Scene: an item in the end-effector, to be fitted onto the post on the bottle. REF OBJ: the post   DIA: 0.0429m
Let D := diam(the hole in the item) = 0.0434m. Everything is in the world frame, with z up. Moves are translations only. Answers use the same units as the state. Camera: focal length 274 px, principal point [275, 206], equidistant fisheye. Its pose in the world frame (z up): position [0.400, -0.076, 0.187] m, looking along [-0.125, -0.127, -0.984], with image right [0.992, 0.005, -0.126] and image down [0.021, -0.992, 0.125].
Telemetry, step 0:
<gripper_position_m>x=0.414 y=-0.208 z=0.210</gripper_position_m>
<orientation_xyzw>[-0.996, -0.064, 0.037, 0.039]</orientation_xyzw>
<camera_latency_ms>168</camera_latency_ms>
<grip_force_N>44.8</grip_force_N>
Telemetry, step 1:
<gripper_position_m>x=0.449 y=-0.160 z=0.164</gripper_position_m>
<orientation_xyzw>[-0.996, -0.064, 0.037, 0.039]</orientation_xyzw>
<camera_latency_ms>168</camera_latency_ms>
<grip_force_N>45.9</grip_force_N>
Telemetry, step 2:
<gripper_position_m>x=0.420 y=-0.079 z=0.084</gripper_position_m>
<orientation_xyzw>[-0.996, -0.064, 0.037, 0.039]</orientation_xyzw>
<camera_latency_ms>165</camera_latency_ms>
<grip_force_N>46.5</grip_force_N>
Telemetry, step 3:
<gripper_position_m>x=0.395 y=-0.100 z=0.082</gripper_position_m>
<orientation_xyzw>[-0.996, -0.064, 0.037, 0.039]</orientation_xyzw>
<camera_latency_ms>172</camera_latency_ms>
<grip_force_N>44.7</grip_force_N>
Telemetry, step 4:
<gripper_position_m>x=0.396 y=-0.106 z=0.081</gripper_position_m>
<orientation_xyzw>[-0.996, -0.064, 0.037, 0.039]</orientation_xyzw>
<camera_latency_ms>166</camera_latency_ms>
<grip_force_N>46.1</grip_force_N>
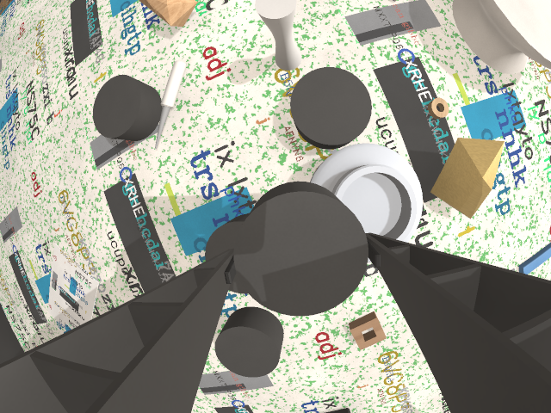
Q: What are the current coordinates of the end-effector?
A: x=0.396 y=-0.106 z=0.081
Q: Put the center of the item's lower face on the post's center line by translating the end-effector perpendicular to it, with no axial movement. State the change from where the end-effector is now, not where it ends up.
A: x=0.036 y=0.011 z=0.000
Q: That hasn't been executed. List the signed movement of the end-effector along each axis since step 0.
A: x=-0.018 y=0.102 z=-0.129
